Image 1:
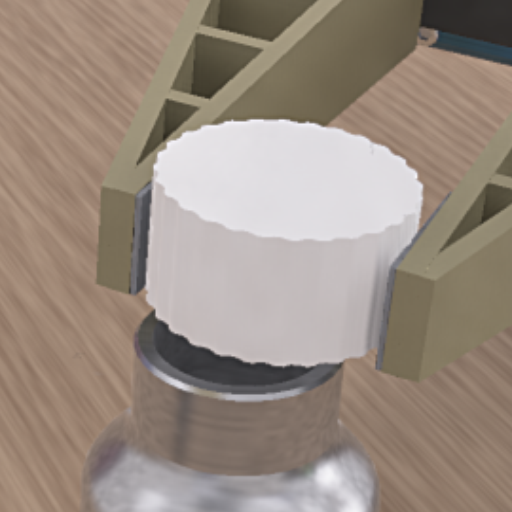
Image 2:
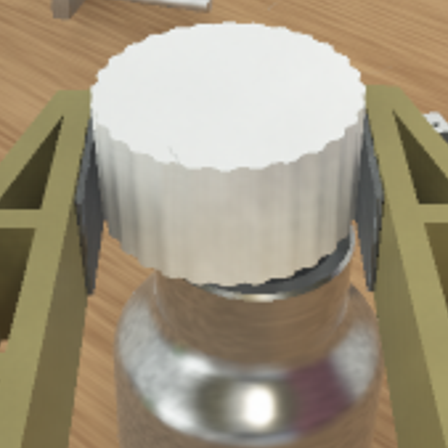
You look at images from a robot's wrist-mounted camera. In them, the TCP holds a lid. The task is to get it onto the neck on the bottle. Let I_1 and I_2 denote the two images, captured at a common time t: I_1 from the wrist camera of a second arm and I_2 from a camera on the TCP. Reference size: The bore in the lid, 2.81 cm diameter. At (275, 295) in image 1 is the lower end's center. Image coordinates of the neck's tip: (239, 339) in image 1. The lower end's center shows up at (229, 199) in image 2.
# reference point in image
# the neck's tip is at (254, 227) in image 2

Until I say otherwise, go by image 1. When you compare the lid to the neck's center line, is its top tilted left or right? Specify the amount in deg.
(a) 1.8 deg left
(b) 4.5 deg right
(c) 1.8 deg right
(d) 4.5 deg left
c

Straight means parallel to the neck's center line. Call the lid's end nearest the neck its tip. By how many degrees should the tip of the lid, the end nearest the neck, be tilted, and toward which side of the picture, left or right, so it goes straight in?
1.8° to the right

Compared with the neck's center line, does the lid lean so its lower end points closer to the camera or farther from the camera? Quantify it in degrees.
0.8 deg farther

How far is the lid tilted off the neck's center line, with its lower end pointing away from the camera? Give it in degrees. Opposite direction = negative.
0.8
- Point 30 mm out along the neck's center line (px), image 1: (253, 120)
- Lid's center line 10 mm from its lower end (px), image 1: (282, 225)
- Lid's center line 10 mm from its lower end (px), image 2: (228, 134)
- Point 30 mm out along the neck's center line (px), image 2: (264, 28)
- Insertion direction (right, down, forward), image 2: [-0.02, 0.80, 0.59]
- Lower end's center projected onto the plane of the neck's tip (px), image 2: (228, 236)
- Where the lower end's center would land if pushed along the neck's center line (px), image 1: (271, 339)
